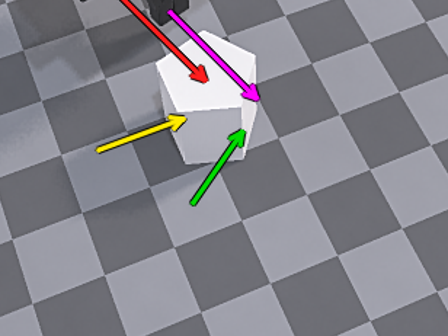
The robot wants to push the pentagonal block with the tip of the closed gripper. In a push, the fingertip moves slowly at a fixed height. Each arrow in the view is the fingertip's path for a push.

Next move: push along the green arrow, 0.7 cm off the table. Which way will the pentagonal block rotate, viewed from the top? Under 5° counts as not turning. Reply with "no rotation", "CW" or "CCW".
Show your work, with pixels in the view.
The push goes from [193, 203] to [242, 132].
In the view, it goes mostly up.
The center of mass is at [209, 101]. Projected to the push's height, it's at [211, 118].
The push's line passes right of the center of mass.
Pushing up, right of the center of mass, turns it counterclockwise.
Answer: CCW
